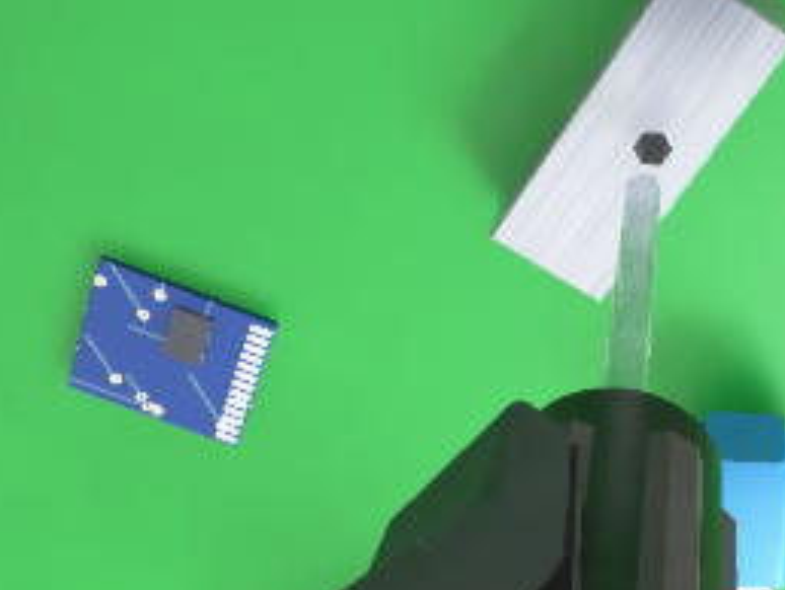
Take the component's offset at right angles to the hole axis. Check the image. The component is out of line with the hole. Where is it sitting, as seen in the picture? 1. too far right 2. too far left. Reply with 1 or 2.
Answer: 2
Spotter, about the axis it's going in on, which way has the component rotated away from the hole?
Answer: Clockwise
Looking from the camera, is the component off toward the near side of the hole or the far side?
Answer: Far side
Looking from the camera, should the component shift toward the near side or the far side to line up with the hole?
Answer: Near side
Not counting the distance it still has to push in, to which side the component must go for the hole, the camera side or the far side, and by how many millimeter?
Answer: To the camera side, 3 mm.
